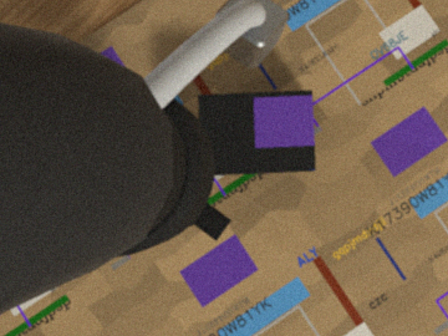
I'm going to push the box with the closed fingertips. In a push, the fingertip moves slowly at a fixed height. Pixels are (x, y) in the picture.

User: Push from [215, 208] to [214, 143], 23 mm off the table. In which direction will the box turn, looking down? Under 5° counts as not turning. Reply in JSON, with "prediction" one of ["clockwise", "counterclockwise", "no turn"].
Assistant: {"prediction": "clockwise"}

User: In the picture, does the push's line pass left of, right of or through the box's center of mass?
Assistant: Left of it

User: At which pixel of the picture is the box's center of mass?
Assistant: [258, 134]
